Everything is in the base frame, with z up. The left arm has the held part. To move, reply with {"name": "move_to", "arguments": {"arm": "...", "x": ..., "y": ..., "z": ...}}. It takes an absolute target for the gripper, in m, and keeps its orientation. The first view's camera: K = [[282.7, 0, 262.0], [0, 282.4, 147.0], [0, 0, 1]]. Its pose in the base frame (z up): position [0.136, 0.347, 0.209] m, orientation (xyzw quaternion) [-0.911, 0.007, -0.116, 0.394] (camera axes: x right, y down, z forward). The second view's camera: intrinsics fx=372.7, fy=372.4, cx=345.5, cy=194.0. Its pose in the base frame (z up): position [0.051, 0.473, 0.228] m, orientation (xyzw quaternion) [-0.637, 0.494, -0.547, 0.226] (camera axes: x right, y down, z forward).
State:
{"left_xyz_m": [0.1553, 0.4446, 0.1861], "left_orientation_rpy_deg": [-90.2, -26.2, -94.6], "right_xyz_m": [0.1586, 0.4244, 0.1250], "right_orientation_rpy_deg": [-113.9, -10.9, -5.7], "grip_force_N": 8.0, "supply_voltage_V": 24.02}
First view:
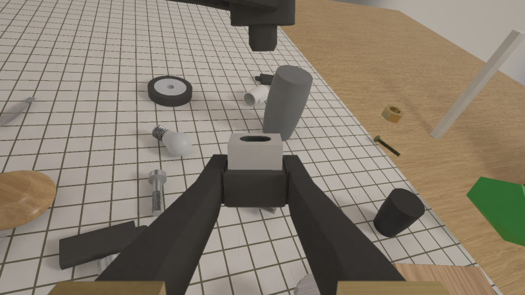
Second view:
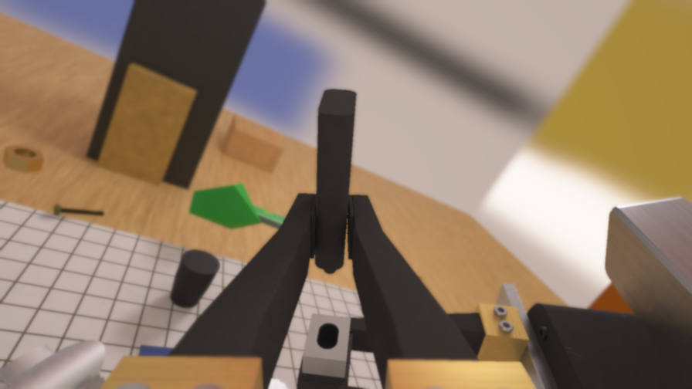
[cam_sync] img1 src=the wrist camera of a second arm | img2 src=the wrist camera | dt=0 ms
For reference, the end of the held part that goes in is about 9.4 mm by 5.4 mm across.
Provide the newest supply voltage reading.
24.02 V
